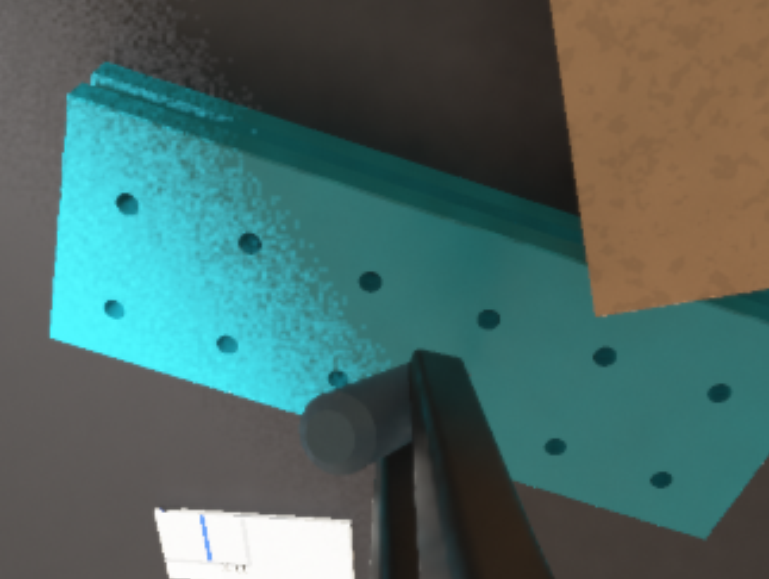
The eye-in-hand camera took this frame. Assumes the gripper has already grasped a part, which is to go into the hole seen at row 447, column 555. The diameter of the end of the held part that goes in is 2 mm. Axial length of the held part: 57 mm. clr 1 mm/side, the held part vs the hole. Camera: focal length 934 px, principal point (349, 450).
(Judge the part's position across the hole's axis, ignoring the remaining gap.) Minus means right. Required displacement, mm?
-15.4 mm
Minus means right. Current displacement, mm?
15.4 mm
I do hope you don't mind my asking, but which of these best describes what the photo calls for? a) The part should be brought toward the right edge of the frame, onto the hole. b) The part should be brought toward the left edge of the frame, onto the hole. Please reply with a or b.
a
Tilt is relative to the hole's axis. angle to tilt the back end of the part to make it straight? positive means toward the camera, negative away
-25°
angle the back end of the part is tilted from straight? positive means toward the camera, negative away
+25°
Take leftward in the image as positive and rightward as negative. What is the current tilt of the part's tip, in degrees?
-15°
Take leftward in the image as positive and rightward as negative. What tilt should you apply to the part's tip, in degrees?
15°
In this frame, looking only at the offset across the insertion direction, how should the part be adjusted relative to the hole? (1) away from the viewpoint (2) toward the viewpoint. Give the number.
1
